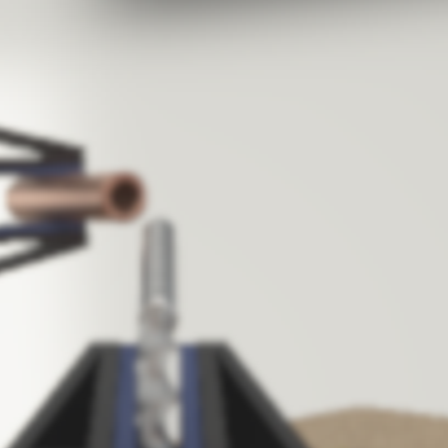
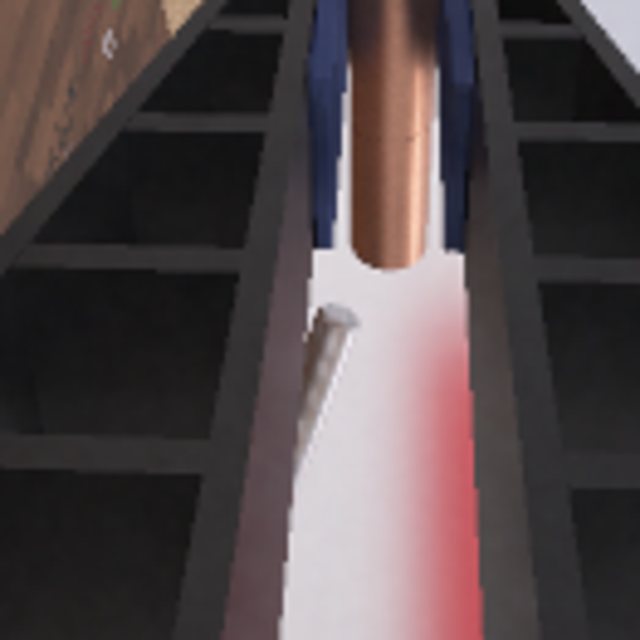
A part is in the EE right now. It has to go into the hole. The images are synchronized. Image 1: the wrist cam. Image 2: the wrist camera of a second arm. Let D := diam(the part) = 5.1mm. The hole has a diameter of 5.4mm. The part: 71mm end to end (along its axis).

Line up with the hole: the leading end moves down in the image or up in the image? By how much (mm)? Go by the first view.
5 mm up
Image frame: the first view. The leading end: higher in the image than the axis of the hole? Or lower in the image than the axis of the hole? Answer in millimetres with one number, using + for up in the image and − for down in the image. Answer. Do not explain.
-5
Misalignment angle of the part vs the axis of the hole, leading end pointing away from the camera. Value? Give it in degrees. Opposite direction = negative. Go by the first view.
26
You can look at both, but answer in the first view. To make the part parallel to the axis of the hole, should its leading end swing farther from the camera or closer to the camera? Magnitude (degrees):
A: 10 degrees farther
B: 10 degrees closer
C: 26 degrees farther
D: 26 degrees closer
D
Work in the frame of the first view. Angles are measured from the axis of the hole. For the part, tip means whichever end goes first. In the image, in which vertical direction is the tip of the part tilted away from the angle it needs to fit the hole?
Up
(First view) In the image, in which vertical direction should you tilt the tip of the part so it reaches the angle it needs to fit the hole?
Down
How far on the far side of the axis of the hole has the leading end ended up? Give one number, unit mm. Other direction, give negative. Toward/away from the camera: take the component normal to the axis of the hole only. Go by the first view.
0
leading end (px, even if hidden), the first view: x=159, y=232
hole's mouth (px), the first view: x=125, y=197
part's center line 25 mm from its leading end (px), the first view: x=158, y=299
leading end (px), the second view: x=339, y=313
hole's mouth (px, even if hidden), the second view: x=388, y=242
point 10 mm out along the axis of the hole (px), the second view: x=387, y=303
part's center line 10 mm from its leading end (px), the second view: x=312, y=390
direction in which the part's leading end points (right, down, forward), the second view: [0.32, -0.93, -0.20]
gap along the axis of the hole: 12 mm
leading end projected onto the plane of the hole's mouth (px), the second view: x=338, y=241
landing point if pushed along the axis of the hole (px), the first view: x=126, y=231
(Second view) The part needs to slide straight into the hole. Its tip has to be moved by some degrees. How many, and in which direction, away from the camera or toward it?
26 degrees, toward the camera.
